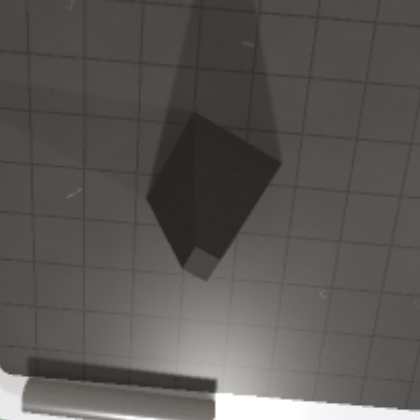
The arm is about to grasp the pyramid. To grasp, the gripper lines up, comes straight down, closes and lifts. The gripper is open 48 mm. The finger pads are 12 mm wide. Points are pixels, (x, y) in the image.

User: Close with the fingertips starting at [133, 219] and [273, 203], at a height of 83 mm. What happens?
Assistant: It slips out as the fingers close.
